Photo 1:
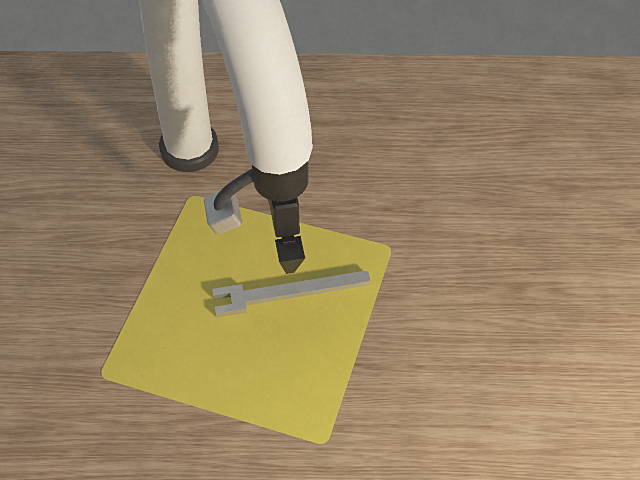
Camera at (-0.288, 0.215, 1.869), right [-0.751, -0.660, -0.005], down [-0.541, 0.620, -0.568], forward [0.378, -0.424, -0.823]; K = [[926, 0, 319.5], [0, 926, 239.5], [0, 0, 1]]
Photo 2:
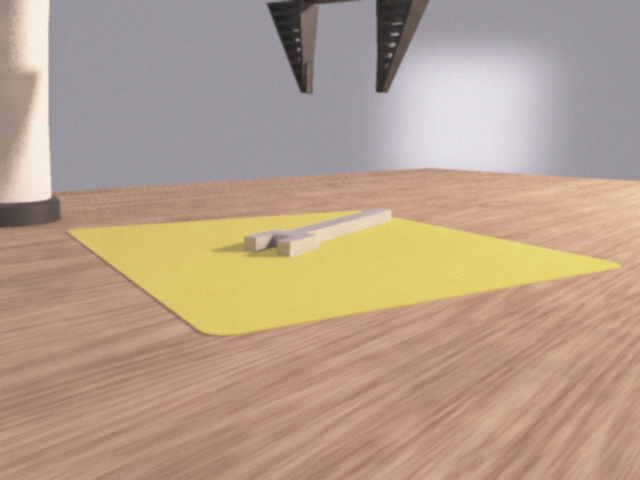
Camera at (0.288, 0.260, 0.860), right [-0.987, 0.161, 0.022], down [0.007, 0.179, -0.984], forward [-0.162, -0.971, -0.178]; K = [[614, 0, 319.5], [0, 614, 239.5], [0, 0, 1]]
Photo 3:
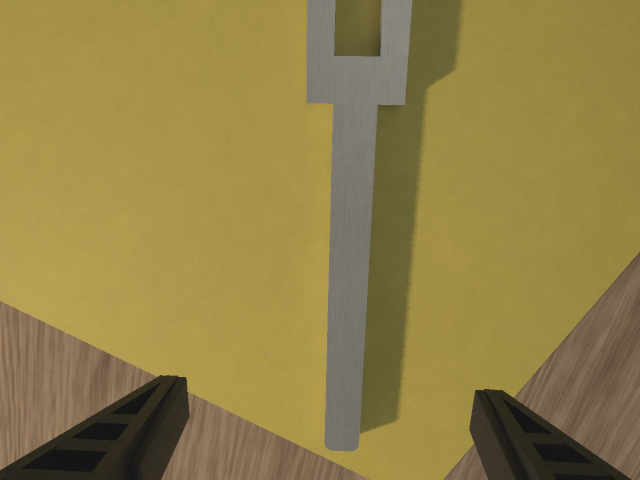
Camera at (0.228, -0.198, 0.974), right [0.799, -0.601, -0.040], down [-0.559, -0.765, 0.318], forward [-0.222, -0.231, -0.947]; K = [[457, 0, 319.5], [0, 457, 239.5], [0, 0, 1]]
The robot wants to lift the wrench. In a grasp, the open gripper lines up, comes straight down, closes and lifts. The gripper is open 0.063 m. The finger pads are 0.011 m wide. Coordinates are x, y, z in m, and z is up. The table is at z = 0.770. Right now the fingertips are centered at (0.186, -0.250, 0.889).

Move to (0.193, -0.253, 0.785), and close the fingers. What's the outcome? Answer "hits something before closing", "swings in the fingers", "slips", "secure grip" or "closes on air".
closes on air

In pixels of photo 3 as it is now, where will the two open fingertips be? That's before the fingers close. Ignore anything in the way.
(278, 239) and (423, 244)

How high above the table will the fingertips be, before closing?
0.015 m

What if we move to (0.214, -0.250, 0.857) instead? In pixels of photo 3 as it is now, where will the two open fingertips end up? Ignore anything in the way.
(298, 273) and (527, 281)

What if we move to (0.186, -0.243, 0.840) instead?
(220, 282) and (416, 289)
